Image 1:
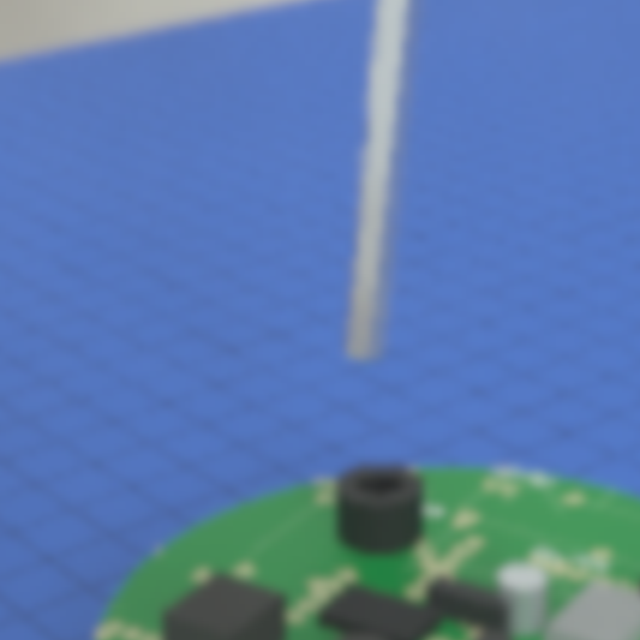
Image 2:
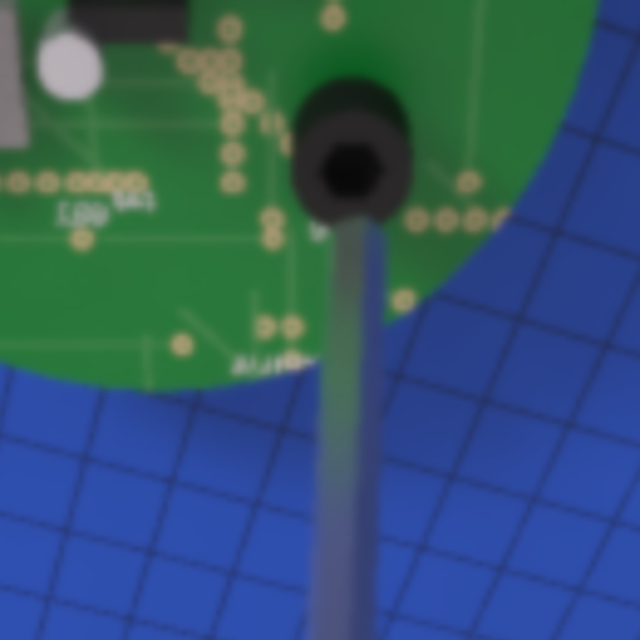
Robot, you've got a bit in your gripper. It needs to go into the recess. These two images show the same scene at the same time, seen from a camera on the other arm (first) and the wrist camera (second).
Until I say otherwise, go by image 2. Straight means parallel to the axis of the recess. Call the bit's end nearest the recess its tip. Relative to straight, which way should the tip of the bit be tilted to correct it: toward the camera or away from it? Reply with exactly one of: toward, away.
away
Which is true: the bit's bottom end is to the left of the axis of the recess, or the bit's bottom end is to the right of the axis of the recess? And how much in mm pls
0.2 mm right
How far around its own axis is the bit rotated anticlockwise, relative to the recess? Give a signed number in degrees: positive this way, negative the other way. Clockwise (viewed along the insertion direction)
15
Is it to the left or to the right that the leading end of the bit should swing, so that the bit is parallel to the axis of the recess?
Left
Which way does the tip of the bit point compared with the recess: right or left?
Right
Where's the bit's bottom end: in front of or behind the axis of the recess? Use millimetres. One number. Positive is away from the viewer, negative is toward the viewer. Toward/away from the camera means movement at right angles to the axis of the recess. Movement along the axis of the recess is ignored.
-3.0
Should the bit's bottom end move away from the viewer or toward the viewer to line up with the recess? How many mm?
3.0 mm away
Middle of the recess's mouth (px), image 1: [379, 483]
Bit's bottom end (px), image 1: [362, 354]
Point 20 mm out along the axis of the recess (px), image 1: [377, 311]
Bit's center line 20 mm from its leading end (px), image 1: [382, 166]
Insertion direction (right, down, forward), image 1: [0.02, 0.92, 0.39]
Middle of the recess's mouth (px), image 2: [352, 173]
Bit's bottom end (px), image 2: [357, 239]
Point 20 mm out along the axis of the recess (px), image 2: [357, 304]
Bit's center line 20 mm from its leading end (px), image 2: [349, 428]
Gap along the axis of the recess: 16.3 mm
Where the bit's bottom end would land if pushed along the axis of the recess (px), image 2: [353, 136]
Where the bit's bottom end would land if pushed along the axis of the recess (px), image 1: [364, 494]
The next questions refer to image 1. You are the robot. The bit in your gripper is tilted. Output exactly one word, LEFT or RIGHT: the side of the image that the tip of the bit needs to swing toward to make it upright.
RIGHT
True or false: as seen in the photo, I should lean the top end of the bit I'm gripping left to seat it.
True
